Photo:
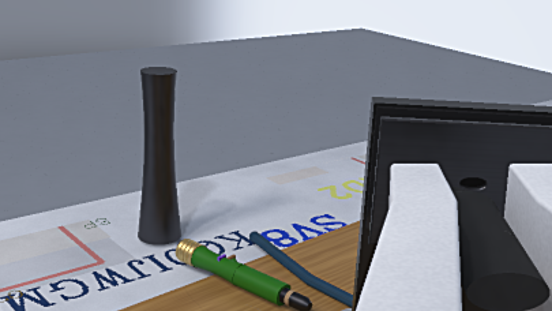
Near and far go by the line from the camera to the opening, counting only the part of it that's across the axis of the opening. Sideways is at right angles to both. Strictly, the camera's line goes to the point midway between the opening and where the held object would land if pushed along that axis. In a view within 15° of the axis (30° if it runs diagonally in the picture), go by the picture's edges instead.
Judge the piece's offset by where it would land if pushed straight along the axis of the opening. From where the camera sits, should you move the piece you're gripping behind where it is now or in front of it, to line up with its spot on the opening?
Behind

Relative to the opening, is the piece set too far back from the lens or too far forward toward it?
Too far forward toward the lens, 10.9 mm.

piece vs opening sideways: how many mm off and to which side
4.7 mm, left
